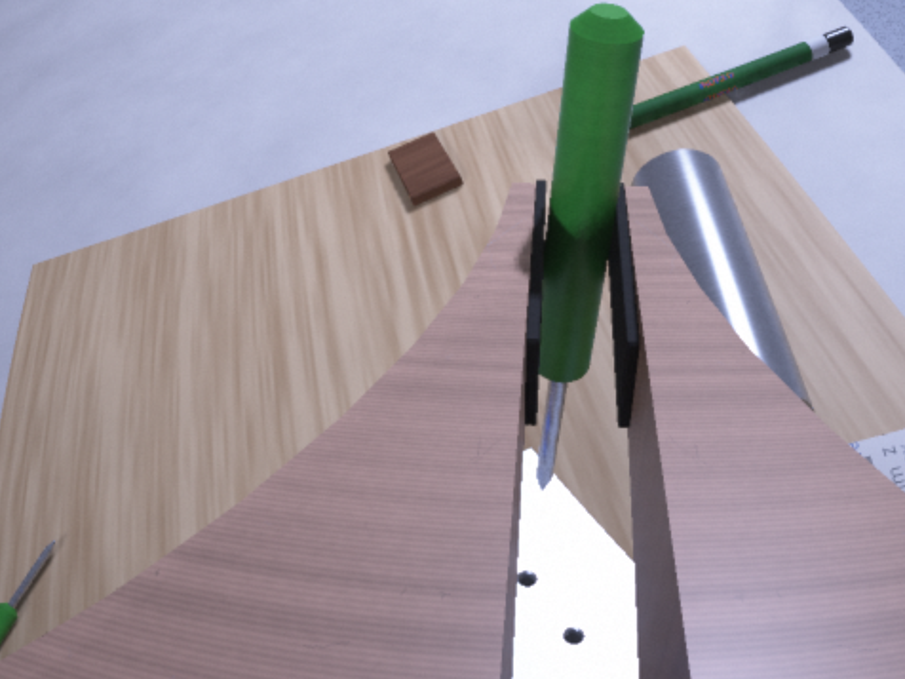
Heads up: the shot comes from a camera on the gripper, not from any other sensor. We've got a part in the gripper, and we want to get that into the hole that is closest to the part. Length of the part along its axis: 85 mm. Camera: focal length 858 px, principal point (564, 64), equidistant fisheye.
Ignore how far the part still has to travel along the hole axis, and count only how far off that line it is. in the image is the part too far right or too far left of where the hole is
too far right
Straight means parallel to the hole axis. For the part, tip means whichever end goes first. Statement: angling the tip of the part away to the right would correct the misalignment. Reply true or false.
true
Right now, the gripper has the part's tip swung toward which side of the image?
Left
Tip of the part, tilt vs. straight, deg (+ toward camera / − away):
-1.6°
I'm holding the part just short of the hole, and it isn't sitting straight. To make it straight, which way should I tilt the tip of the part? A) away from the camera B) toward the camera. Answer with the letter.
B
